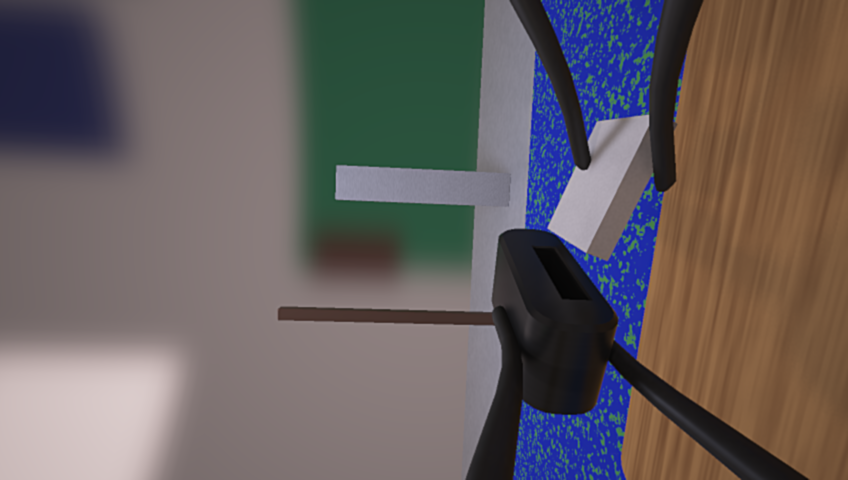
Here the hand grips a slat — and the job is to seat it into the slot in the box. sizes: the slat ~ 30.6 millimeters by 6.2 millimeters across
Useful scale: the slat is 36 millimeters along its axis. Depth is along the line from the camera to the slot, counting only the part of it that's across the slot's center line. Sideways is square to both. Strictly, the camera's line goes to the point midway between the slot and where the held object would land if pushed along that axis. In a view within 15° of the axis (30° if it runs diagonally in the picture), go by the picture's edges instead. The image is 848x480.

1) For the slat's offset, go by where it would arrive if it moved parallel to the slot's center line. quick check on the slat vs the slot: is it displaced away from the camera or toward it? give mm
away from the camera, 8.7 mm

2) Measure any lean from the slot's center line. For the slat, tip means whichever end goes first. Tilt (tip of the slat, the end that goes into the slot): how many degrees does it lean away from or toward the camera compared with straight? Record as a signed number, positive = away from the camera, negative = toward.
-17°

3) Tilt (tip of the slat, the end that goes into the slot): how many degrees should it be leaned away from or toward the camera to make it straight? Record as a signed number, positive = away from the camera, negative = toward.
17°

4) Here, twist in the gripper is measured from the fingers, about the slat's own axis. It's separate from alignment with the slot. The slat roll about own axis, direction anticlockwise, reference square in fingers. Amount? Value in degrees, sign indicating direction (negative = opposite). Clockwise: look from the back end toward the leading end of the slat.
-30

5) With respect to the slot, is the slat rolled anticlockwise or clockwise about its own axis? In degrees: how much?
0 deg

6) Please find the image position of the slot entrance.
[558, 269]

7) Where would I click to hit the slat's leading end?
[573, 242]

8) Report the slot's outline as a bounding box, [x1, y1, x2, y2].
[533, 246, 590, 299]

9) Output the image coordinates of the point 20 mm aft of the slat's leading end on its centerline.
[604, 178]

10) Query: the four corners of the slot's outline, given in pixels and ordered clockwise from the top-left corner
[533, 246], [554, 246], [590, 299], [563, 298]

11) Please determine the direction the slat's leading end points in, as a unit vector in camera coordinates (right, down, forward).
[-0.36, 0.91, 0.21]

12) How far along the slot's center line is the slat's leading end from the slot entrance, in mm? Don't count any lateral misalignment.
5.2 mm

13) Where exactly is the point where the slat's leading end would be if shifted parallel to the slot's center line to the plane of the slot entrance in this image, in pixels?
[570, 258]

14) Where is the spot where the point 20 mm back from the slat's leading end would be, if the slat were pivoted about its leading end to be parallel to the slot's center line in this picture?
[586, 175]

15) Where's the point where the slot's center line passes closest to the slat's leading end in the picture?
[561, 252]
